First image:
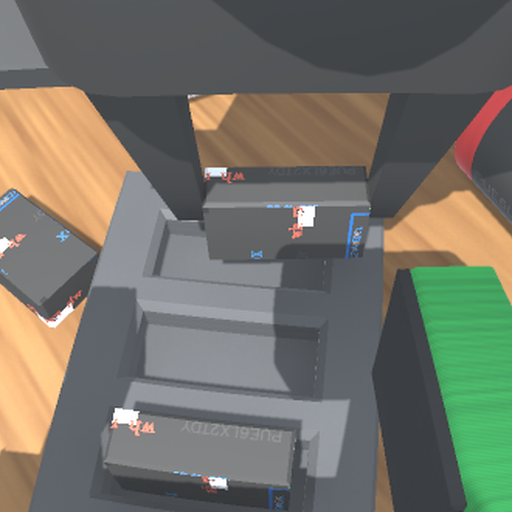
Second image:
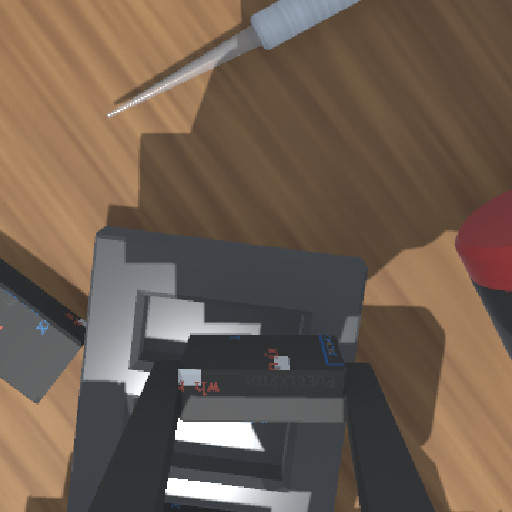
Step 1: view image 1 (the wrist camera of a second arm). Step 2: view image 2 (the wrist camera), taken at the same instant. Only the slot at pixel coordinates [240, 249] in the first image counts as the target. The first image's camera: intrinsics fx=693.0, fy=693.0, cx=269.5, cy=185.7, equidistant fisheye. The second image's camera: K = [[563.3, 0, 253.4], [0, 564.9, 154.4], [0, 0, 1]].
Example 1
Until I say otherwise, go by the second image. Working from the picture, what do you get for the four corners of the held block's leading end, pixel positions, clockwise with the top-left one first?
(193, 335), (331, 336), (331, 376), (193, 374)
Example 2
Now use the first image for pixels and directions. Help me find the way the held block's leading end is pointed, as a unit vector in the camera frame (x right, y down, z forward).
[0.01, 0.66, 0.75]
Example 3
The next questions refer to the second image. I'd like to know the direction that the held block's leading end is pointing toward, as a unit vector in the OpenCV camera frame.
[0.02, -0.08, 1.00]
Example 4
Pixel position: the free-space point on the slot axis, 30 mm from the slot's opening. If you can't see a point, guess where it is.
(209, 396)
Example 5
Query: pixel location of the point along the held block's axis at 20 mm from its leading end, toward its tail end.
(262, 393)
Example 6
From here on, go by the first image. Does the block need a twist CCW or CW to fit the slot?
It needs a 7° twist CW.
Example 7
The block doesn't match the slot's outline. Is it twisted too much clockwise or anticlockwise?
anticlockwise
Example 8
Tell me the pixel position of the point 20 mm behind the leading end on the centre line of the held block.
(286, 189)
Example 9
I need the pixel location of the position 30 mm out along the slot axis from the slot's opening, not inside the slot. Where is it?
(235, 172)
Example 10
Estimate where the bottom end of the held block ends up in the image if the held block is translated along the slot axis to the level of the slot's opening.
(285, 253)
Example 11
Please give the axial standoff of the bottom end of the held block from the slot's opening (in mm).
6 mm
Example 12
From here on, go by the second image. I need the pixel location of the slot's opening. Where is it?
(220, 340)
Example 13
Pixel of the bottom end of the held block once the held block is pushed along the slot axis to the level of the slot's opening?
(262, 346)
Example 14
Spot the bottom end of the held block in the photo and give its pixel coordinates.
(262, 355)
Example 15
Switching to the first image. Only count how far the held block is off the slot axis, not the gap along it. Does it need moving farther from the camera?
Yes.
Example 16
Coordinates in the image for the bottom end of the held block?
(285, 241)
